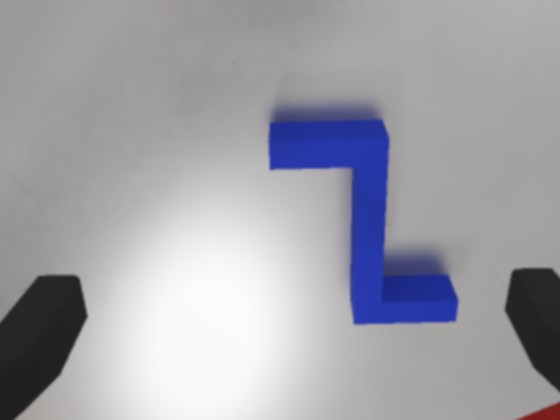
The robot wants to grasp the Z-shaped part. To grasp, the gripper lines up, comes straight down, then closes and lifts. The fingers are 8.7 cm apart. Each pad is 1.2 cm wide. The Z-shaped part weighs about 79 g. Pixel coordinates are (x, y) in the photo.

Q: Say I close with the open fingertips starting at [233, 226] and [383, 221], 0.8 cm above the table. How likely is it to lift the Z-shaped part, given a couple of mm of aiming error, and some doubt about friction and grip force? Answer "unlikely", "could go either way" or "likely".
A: could go either way
